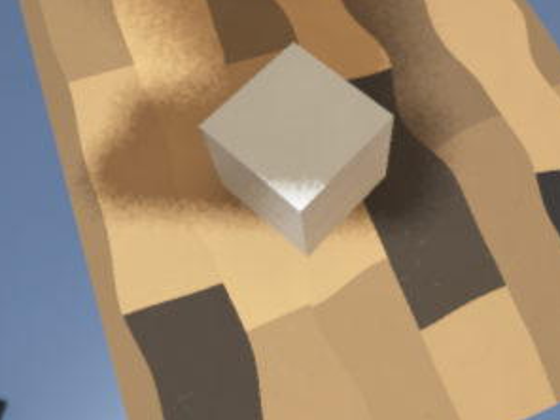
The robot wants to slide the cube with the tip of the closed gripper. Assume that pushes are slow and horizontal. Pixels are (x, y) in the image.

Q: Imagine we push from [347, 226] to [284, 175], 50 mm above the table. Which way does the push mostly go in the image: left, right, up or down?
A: left

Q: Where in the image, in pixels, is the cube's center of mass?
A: [300, 153]

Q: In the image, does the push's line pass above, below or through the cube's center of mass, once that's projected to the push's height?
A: Below it

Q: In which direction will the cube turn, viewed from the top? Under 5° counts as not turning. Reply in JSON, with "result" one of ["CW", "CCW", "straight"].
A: {"result": "CW"}
